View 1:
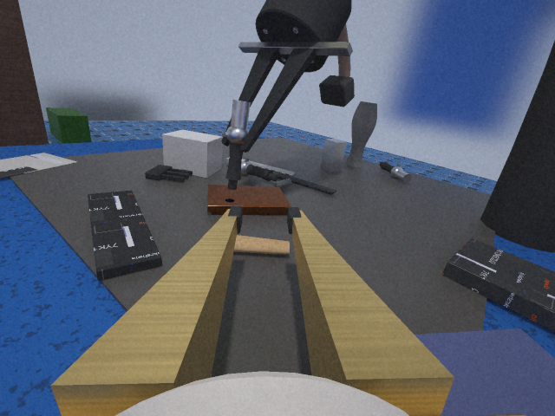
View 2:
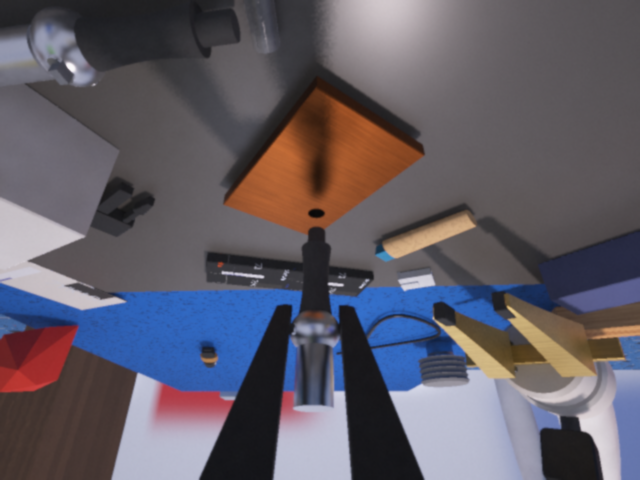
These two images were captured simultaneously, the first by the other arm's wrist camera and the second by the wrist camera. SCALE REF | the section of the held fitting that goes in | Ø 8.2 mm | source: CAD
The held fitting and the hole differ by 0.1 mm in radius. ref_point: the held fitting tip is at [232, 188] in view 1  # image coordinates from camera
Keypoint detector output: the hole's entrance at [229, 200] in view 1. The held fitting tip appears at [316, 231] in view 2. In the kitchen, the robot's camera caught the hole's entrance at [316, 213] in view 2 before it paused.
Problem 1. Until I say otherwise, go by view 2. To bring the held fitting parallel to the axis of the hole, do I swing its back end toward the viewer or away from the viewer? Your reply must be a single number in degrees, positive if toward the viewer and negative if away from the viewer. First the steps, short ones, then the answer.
Tip at [316, 231]
50 mm back along its center line: [314, 335]
If it were straight, that would be at [316, 337]
The difference has a component of 2.5 px toward the viewer
At about 0.68 px/mm, that's 2.5 / 0.68 = 3.7 mm
Its back end leans asin(3.7 / 50) = 4° that way, so its tip points away from the viewer
Final answer: -4

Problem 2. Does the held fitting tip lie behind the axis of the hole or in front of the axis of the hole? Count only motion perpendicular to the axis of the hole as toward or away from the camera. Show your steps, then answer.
View 2: tip at [316, 231], hole at [316, 213]
View 1: tip at [232, 188], hole at [229, 200]
Let g be the gap along the axis, d the offset away from view 2's camera, and s the offset to the right in view 2
s ≈ 0.1 mm
In view 2 it looks 8.4 mm out along the axis: 0.82 g + 0.57 d = 8.4
In view 1 it looks 11.1 mm out along the axis: 0.92 g - 0.26 d - 0.31 s = 11.1
Solving: g = 11.6 mm, d = -1.9 mm
Final answer: In front

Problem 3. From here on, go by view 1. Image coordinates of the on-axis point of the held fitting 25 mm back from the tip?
[235, 161]

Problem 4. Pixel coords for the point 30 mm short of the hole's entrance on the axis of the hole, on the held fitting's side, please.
[231, 169]

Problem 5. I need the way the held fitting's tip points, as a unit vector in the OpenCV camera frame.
[-0.16, 0.93, 0.34]

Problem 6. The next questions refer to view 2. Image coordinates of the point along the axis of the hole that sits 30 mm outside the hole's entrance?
[316, 268]

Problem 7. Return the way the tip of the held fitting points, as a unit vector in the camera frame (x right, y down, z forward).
[0.01, -0.82, 0.57]

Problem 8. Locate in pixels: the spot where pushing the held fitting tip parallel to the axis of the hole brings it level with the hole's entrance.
[316, 211]

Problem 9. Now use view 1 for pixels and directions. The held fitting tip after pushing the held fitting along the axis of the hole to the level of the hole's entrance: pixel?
[231, 200]
